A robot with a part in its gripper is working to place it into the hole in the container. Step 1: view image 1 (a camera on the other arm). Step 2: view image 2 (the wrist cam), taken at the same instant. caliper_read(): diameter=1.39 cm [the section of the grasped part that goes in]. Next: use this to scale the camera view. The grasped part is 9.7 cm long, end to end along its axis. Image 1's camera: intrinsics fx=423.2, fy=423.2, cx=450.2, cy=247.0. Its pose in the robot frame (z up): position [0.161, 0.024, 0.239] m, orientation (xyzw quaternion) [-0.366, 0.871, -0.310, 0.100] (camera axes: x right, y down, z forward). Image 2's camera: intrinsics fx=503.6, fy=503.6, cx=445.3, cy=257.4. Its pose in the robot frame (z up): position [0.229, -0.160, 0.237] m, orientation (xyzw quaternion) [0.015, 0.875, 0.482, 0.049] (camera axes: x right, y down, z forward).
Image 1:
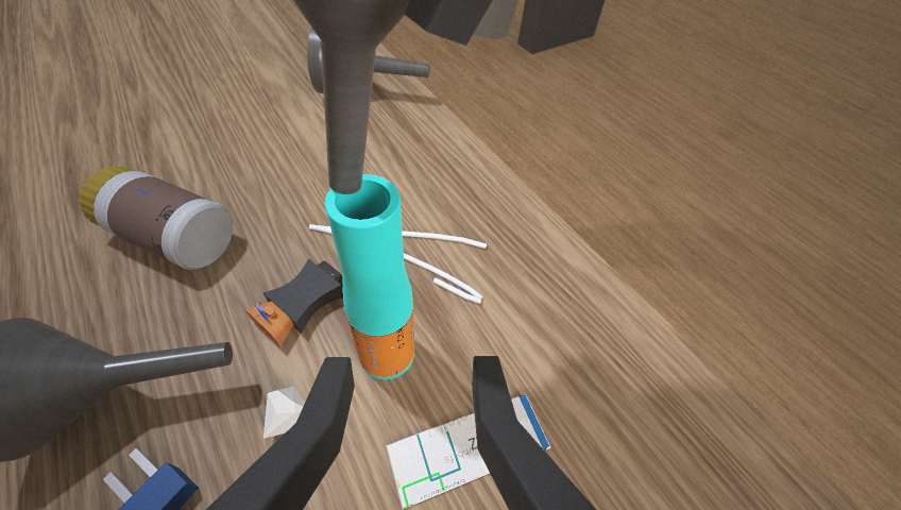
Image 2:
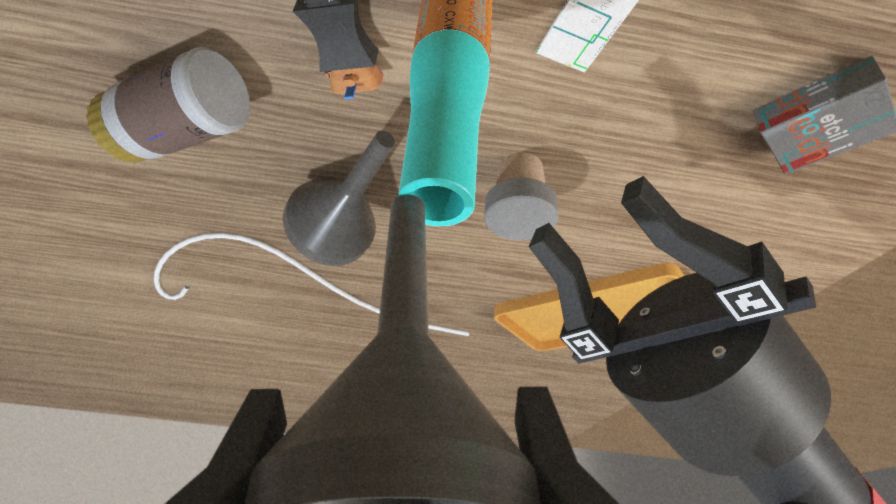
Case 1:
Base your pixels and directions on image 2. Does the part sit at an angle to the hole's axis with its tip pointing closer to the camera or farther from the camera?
Farther
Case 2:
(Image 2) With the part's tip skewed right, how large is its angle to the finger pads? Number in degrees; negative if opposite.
-0.1
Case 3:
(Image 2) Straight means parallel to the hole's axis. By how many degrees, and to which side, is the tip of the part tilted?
4.3° to the left
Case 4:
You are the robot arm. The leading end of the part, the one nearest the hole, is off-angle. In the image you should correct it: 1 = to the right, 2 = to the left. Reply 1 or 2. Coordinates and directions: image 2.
1
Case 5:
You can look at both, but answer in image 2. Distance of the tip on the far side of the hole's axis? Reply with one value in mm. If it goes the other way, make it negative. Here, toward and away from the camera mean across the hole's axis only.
2
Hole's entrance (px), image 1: [362, 199]
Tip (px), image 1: [345, 183]
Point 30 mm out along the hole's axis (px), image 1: [350, 124]
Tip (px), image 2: [408, 206]
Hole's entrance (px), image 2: [436, 204]
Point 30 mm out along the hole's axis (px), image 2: [427, 284]
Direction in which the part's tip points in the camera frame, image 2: [-0.02, -0.77, 0.64]
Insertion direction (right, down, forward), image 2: [0.07, -0.84, 0.53]
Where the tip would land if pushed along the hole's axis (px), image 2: [408, 204]
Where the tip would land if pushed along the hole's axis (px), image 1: [345, 185]
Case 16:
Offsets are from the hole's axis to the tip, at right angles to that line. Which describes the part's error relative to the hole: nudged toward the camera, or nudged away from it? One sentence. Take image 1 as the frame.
It's nudged away from the camera.
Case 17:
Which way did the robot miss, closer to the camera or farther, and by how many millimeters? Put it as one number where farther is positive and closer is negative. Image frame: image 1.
+8 mm
